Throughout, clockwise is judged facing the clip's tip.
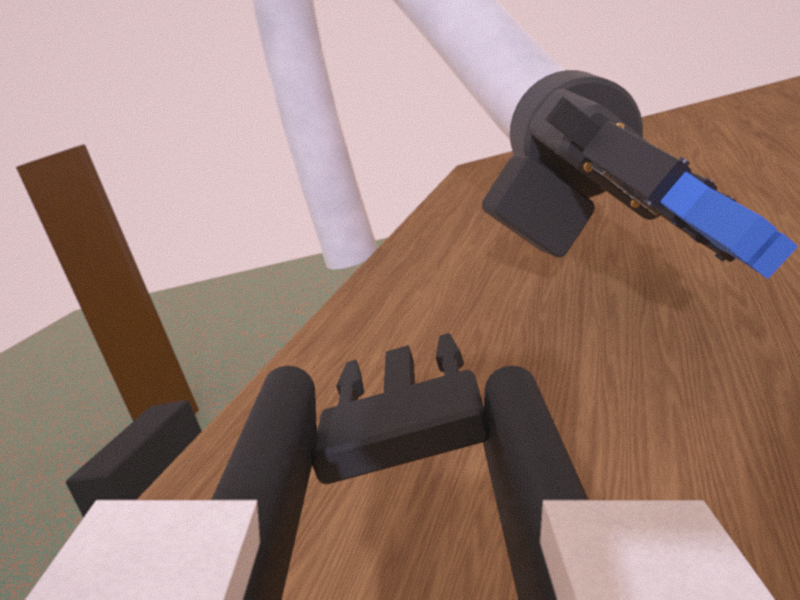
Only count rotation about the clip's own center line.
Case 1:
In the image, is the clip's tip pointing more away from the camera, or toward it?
away

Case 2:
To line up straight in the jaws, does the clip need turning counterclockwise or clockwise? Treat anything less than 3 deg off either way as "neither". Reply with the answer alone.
counterclockwise

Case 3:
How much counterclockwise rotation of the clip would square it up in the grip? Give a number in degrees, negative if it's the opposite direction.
17
